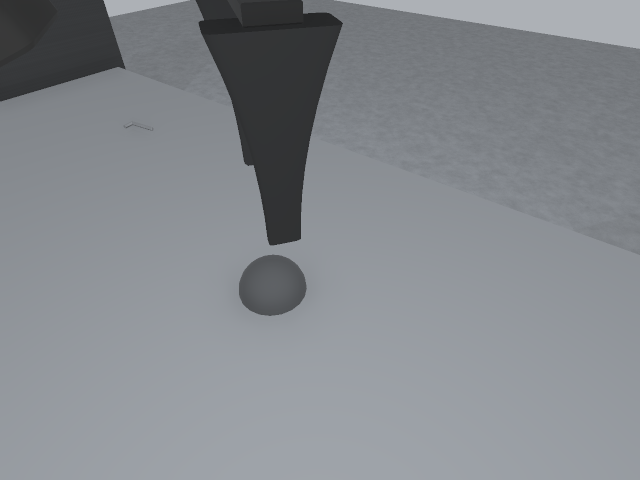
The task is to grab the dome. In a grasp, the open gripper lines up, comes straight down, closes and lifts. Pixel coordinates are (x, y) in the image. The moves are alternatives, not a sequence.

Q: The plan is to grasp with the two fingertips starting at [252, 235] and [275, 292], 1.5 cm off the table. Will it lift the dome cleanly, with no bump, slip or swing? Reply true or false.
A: false

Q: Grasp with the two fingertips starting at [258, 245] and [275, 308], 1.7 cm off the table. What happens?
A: It slips out of the fingers as they lift.

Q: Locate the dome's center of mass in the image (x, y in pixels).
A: [272, 279]
